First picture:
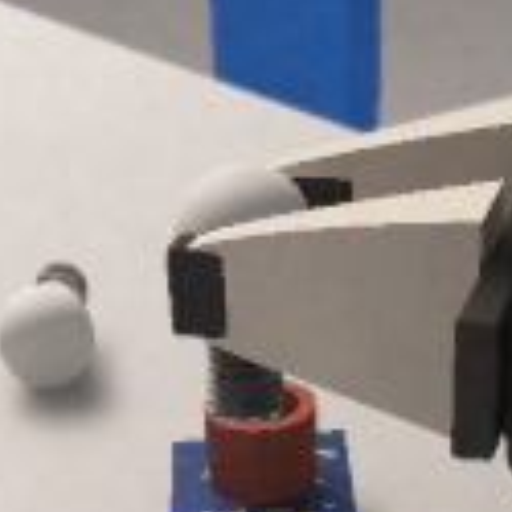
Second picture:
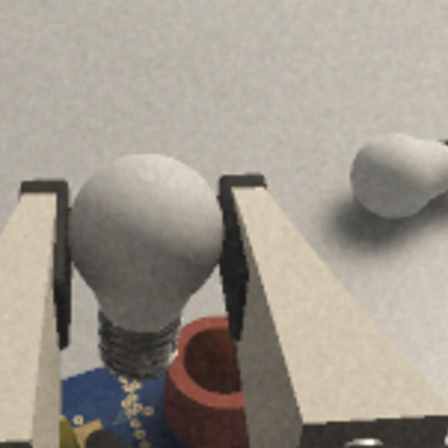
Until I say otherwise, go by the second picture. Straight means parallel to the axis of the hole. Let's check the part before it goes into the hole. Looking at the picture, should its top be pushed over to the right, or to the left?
Left

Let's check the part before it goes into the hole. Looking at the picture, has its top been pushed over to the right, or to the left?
Right

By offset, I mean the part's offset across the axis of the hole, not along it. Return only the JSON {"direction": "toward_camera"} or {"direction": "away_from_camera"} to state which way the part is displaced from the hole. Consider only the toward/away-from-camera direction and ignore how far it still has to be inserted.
{"direction": "toward_camera"}

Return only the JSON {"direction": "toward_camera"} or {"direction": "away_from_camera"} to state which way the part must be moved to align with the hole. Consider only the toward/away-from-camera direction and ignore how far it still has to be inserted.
{"direction": "away_from_camera"}

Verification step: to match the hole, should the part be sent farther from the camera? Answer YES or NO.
YES

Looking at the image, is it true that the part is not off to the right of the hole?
Yes

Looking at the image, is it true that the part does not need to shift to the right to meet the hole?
No
